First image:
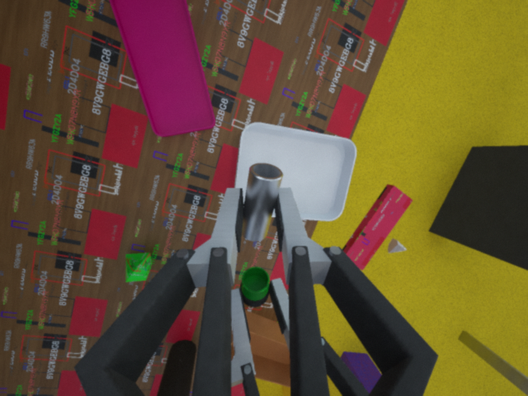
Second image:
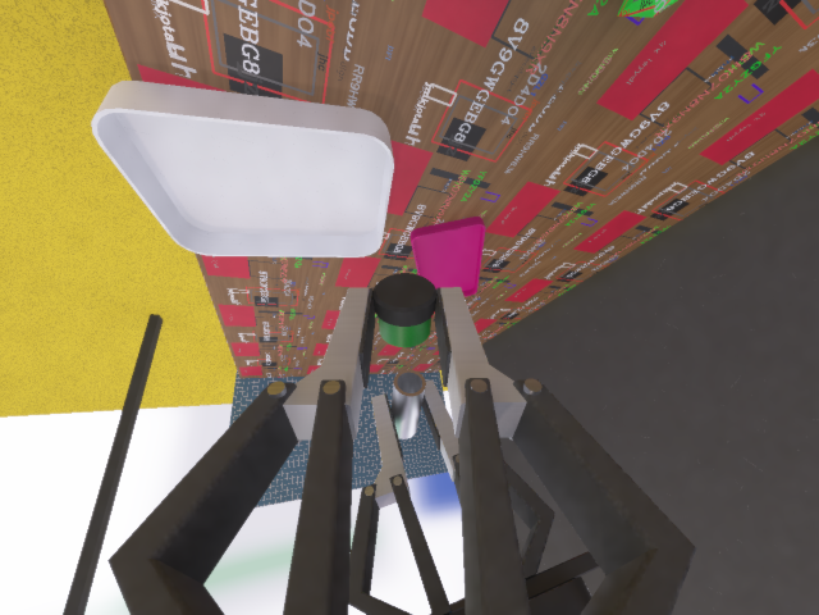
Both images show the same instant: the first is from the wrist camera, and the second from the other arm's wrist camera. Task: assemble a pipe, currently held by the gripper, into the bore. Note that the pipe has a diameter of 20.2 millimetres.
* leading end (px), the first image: [253, 230]
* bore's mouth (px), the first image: [255, 278]
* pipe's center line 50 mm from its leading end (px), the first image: [266, 171]
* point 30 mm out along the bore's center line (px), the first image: [258, 258]
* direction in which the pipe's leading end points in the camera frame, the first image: [-0.18, 0.79, 0.59]
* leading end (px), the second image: [409, 382]
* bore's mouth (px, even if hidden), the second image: [405, 329]
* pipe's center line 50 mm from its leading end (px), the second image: [403, 425]
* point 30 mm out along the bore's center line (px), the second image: [405, 368]
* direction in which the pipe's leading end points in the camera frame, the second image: [0.09, -0.78, -0.61]
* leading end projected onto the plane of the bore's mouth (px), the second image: [410, 318]
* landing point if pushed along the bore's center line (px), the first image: [250, 271]
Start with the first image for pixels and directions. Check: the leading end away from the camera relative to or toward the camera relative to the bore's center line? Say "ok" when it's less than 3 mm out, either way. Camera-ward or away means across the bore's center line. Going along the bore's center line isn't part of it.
away
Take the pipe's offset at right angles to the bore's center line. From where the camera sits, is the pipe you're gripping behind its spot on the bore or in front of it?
Behind
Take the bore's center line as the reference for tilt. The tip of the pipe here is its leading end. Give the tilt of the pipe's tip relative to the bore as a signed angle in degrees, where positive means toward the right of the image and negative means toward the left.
-5°
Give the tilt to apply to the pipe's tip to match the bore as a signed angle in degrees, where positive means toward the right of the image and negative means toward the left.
+5°
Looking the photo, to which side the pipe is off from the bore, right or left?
Left
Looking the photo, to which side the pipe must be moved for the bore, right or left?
Right
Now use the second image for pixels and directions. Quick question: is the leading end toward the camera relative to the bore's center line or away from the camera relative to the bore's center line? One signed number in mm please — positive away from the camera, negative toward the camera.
8
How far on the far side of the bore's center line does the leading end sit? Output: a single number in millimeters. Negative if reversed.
8
